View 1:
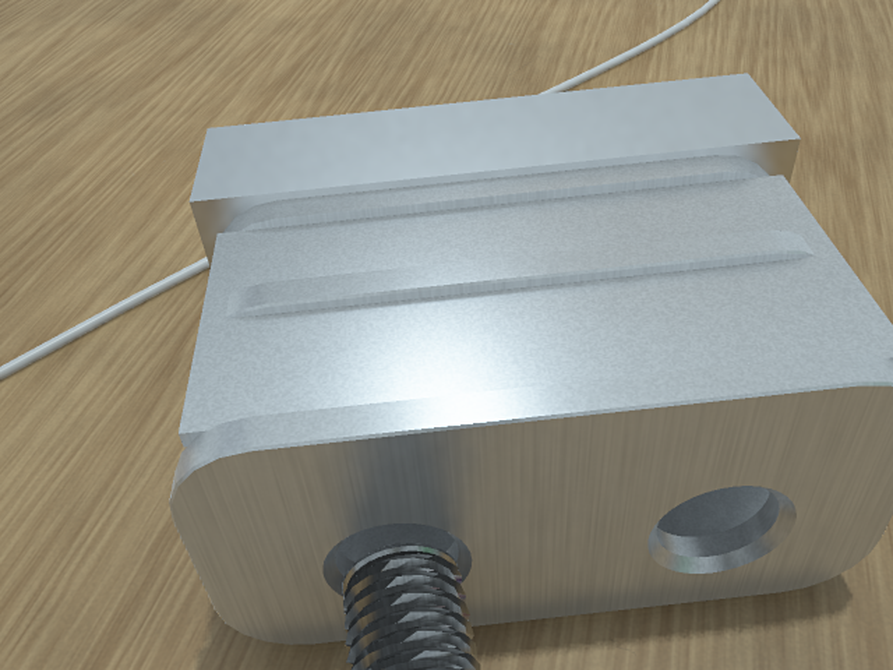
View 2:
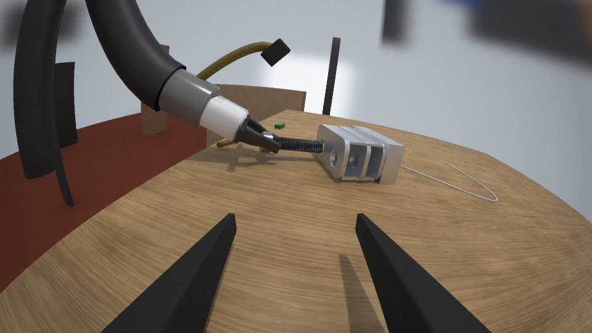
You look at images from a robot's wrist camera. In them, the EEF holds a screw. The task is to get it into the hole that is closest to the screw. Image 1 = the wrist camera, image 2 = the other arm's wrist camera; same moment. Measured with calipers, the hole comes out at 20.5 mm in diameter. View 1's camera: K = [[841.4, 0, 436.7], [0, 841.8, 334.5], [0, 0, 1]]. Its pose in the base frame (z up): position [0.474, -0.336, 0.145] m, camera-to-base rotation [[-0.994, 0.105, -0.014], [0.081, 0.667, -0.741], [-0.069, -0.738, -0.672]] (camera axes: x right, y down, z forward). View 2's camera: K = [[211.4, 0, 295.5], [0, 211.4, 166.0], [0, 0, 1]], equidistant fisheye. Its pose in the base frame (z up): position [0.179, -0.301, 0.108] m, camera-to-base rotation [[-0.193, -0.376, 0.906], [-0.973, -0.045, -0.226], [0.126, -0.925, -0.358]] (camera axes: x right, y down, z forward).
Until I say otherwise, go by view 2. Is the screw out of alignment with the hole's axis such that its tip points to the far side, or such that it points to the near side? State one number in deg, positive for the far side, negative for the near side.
5
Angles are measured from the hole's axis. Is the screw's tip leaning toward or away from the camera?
It's leaning away from the camera.
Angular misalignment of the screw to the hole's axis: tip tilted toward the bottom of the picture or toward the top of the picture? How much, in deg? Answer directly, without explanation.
down, 1°
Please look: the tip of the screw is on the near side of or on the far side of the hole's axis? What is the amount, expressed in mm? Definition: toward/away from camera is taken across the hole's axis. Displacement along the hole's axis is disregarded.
far side, 0.1 mm
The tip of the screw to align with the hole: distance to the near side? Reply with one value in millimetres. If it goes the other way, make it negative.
0.1
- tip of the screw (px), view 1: [400, 577]
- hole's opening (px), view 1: [397, 567]
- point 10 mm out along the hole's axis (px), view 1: [400, 623]
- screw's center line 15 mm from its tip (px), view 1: [412, 661]
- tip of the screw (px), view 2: [320, 147]
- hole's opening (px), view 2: [321, 146]
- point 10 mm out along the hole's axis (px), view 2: [315, 146]
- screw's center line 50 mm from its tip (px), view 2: [290, 144]
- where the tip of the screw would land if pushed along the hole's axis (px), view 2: [321, 147]
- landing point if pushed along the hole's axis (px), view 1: [400, 572]
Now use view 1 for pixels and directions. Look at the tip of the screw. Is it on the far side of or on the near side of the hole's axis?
far side
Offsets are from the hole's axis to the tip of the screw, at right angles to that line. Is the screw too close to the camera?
No.
